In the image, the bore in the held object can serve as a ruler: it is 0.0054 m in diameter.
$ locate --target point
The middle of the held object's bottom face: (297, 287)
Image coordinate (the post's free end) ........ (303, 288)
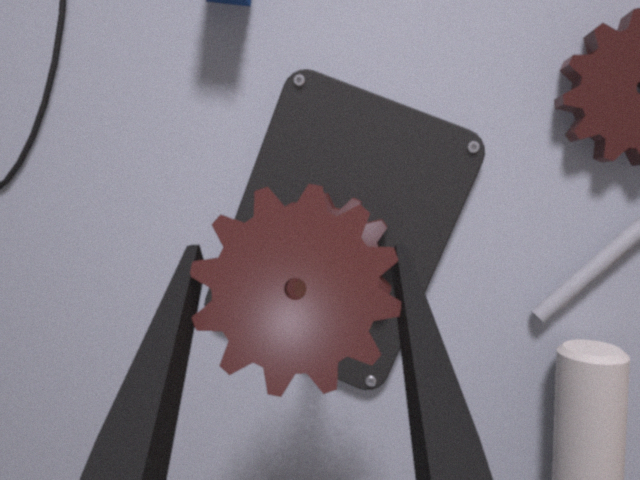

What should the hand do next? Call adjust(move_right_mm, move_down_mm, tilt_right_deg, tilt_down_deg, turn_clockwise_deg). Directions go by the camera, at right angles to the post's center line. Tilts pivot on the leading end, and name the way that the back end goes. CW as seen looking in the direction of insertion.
adjust(0.2, 1.6, -8, 10, 0)
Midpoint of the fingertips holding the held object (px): (297, 254)
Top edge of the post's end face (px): (303, 279)
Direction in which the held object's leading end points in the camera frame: [0.01, 0.07, 1.00]
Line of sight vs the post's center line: 16 degrees
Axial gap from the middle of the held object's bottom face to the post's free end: 7 mm
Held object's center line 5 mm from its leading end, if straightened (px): (293, 291)
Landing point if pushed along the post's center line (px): (302, 282)
